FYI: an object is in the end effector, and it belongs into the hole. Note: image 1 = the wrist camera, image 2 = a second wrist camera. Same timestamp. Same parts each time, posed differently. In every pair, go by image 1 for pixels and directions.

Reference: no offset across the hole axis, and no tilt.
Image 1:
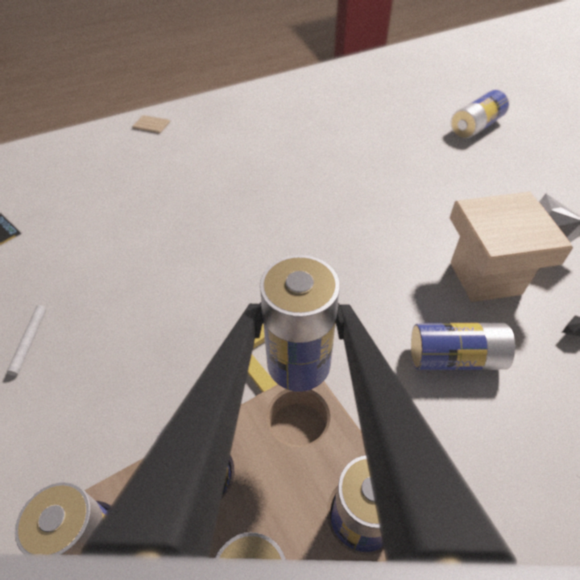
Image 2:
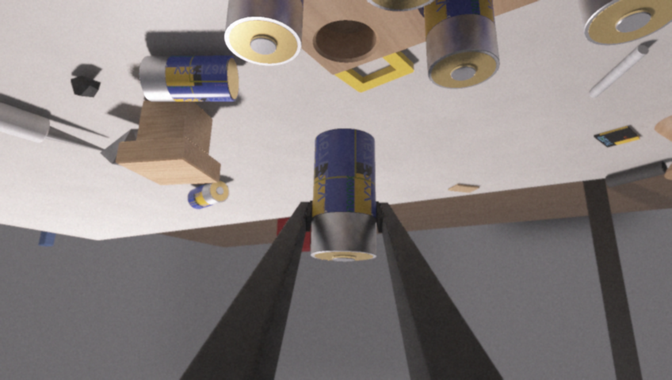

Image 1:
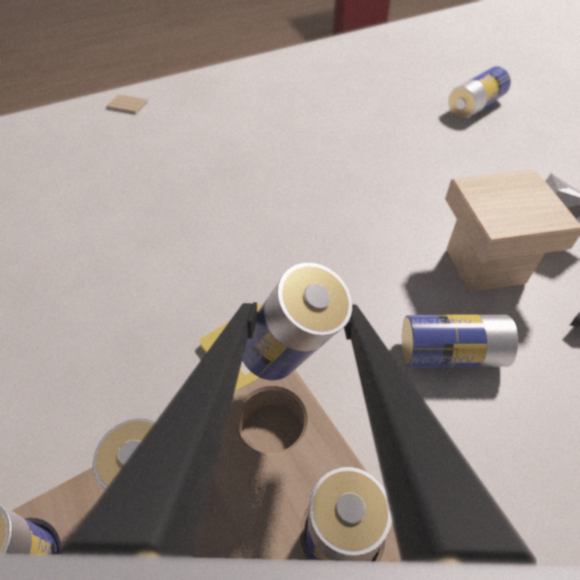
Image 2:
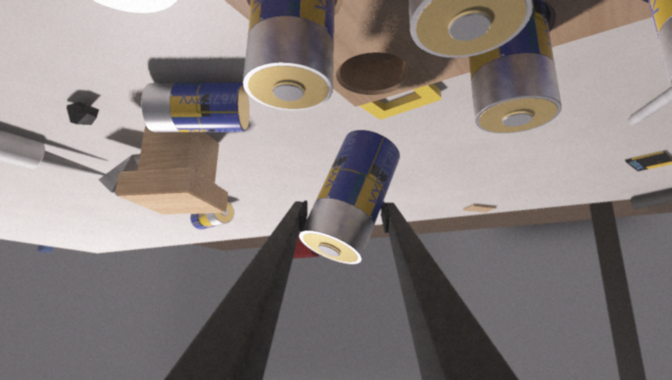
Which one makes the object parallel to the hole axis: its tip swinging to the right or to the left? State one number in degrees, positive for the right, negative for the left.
19

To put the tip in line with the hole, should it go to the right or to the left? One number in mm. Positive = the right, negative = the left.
-2
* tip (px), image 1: (269, 349)
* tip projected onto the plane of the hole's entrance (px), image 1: (271, 379)
